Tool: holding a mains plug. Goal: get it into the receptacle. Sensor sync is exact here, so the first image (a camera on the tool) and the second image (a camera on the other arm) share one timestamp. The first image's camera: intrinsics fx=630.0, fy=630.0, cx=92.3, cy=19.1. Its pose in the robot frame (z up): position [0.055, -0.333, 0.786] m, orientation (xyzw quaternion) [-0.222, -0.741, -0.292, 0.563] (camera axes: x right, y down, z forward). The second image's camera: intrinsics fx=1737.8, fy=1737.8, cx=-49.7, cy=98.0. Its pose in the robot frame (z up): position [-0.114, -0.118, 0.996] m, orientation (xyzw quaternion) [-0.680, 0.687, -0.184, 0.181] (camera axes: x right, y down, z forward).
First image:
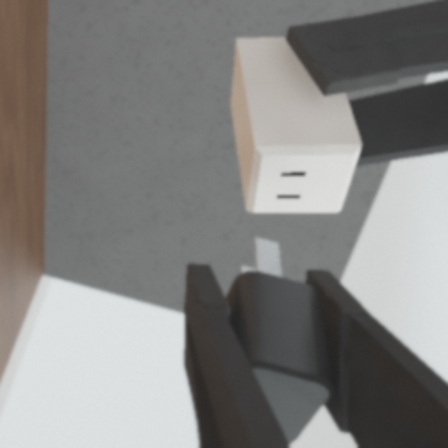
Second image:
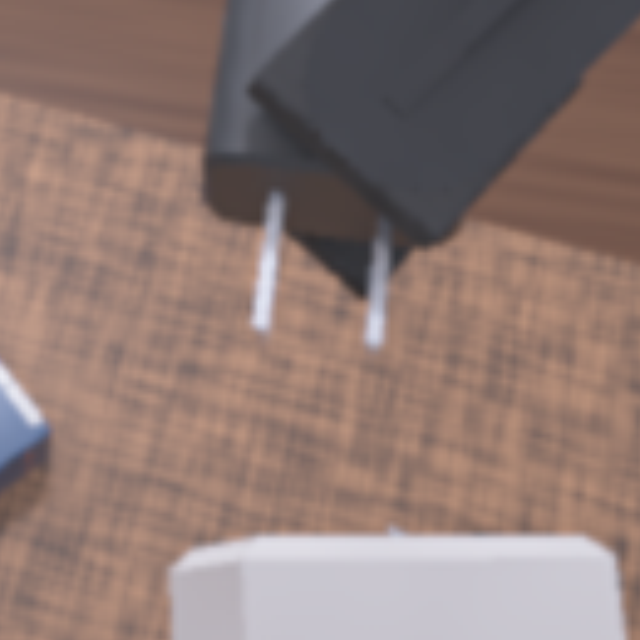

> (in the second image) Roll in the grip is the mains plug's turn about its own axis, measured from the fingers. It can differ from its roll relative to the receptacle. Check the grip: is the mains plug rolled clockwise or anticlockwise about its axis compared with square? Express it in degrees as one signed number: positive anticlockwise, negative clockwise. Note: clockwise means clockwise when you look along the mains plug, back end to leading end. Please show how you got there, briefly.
Across its leading end, its midline runs from (253, 337) to (378, 354)
Square in the fingers, that would run from (254, 334) to (376, 357)
So it's rolled about 9° clockwise
So: -9
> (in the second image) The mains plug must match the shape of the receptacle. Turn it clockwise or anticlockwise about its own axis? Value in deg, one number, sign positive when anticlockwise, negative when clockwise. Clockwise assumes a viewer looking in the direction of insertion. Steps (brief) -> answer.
Across its leading end, its midline runs from (253, 337) to (378, 354)
Matched to the receptacle, that would run from (255, 332) to (375, 359)
So it's rolled about 15° clockwise
So: 15
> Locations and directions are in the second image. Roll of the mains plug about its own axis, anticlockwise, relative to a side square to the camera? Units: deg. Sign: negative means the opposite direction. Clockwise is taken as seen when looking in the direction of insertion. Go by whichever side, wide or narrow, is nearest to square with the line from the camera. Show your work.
Across its leading end, its midline runs from (253, 337) to (378, 354)
Square to the camera, that would run from (253, 337) to (378, 354)
So it's rolled about 0°
So: 0
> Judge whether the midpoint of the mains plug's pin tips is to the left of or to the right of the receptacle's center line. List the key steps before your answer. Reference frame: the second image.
Leading end at (315, 345), receptacle at (363, 545)
Gap along the axis ≈ 22.9 mm
Pushed straight in, it lands at (330, 551)
Its miss has a component of 33.9 px to the left
Scale that way ≈ 9.5 px/mm
Offset = 33.9 / 9.5 = 3.6 mm
So: left
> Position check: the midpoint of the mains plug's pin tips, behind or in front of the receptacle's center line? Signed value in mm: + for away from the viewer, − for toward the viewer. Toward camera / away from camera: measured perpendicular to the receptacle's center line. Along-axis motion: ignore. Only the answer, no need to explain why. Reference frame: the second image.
12.6
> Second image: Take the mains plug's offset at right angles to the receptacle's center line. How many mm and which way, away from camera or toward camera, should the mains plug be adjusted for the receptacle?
12.6 mm toward the camera.
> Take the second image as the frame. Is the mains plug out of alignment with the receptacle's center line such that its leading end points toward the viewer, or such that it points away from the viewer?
toward
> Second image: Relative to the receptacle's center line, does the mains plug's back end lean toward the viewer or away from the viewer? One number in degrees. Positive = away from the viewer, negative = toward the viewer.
10
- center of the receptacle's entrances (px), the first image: (290, 185)
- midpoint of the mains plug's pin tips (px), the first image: (258, 255)
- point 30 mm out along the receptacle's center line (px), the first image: (310, 280)
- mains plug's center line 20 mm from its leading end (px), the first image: (262, 319)
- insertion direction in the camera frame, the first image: [0.05, -0.68, 0.73]
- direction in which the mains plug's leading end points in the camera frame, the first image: [0.17, -0.51, 0.84]
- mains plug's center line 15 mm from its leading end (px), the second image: (328, 225)
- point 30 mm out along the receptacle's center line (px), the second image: (341, 261)
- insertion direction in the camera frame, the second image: [0.01, 0.96, -0.29]
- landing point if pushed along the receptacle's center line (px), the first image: (248, 185)
